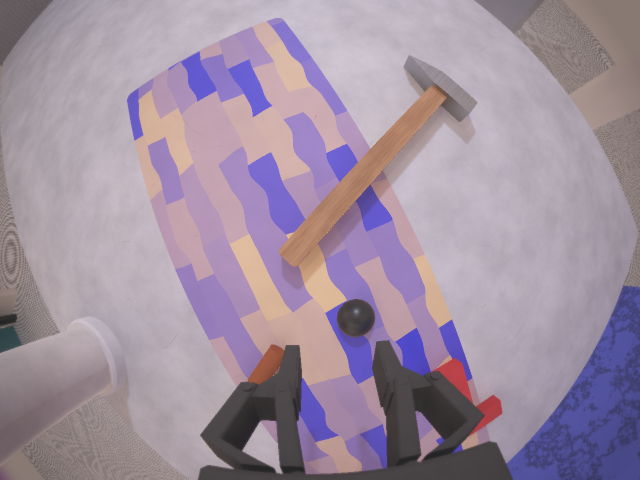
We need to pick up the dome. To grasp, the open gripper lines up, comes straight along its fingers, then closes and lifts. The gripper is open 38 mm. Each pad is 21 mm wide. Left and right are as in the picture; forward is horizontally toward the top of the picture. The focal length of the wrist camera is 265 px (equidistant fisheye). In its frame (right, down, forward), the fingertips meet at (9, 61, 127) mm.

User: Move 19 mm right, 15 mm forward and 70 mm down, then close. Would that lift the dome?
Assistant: No.

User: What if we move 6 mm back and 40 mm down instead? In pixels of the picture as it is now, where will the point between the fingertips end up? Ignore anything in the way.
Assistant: (332, 343)

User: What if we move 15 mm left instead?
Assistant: (309, 358)

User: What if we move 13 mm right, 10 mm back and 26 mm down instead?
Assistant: (355, 355)

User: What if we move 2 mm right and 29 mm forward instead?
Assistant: (343, 303)
